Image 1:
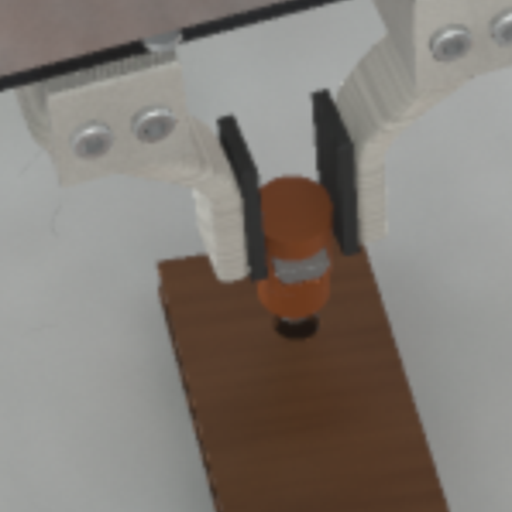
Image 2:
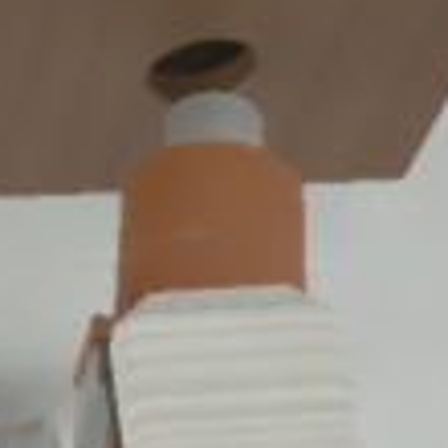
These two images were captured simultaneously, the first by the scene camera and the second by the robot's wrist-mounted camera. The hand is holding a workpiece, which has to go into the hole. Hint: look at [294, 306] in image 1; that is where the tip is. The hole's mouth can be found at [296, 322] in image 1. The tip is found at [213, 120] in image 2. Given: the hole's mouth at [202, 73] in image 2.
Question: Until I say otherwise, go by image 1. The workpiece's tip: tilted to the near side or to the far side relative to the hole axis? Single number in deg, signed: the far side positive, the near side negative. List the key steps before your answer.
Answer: Tip at [294, 306]
20 mm back along its center line: [292, 230]
If it were straight, that would be at [293, 206]
The difference has a component of 21.4 px to the near side
At about 5.2 px/mm, that's 21.4 / 5.2 = 4.1 mm
Its rear end leans asin(4.1 / 20) = 12° that way, so its tip points to the far side
Answer: 12
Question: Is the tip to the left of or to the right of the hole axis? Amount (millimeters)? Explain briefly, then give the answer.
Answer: Tip at [294, 306], hole at [296, 322]
Gap along the axis ≈ 3.5 mm
Pushed straight in, it lands at [294, 323]
Its miss has a component of 2.3 px left
Scale that way ≈ 7.05 px/mm
Offset = 2.3 / 7.05 = 0.3 mm
Answer: left, 0.3 mm
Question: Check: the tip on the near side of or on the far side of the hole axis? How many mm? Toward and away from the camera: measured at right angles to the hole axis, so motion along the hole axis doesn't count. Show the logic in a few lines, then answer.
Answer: Image 1: tip at [294, 306], hole at [296, 322]
Image 2: tip at [213, 120], hole at [202, 73]
Let g be the gap along the axis, d the offset away from image 1's camera, and s the offset to the right in image 1
s ≈ -0.3 mm
In image 1 it looks 2.3 mm out along the axis: 0.68 g + 0.73 d = 2.3
In image 2 it looks 0.1 mm across the axis (right is positive): 0.86 d - 0.51 s = 0.1
Solving: g = 3.4 mm, d = -0.1 mm
Answer: near side, 0.1 mm
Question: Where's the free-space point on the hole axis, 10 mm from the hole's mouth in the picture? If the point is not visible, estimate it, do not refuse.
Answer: [296, 274]
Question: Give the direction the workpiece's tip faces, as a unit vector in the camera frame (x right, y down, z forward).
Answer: [0.00, 0.47, 0.88]
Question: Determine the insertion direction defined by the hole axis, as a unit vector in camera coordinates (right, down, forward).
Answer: [-0.01, 0.64, 0.77]
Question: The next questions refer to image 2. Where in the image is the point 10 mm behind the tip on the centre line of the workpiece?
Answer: [211, 266]
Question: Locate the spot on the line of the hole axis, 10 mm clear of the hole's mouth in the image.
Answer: [233, 221]
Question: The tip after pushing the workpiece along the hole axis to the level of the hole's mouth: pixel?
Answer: [203, 70]
